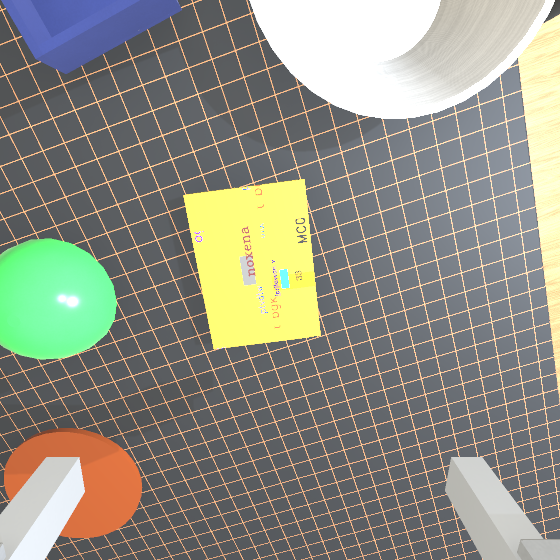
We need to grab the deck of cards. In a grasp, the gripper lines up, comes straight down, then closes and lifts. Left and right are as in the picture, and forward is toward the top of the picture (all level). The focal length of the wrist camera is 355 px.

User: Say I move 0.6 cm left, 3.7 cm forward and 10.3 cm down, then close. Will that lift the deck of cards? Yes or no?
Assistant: No

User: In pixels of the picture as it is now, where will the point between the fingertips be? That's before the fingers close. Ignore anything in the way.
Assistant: (258, 266)

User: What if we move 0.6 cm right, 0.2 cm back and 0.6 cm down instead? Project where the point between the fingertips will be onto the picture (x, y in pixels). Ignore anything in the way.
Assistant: (288, 459)

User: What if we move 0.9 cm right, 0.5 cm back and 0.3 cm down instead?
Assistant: (298, 474)

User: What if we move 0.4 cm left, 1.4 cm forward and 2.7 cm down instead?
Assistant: (257, 377)
